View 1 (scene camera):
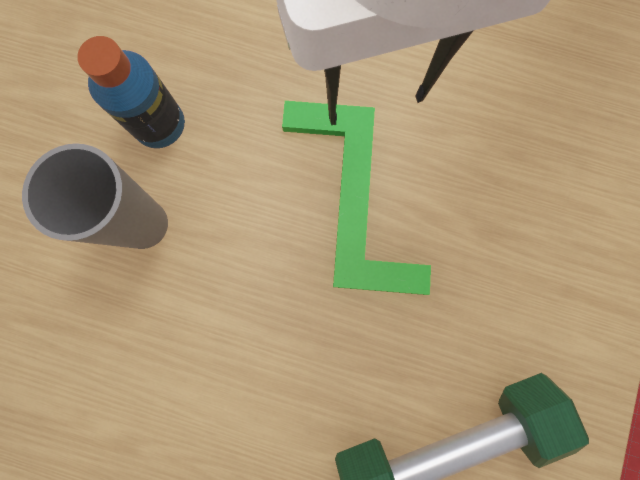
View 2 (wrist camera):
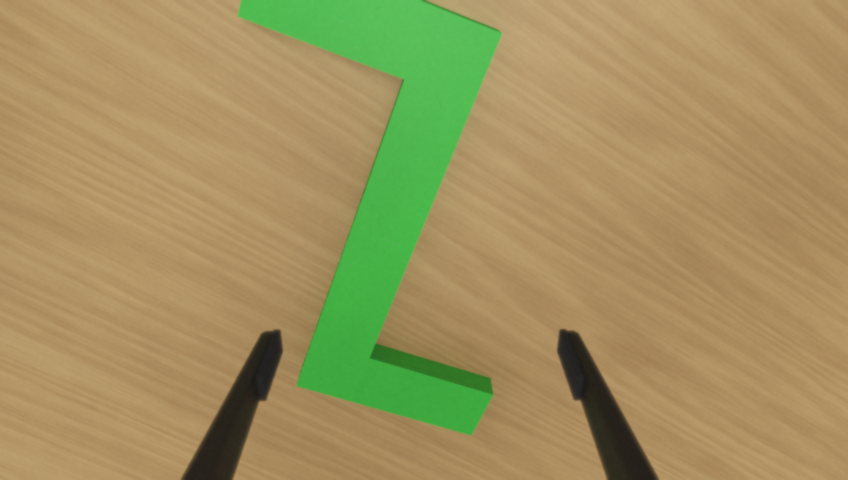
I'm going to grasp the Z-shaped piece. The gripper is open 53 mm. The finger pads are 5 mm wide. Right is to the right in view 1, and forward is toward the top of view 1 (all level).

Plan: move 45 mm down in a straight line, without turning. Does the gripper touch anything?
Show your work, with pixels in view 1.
Path of the gripper's tip: [375, 110] to [368, 137]
Height above the table: 113 mm to 67 mm
Nothing is in the way.
Answer: No.
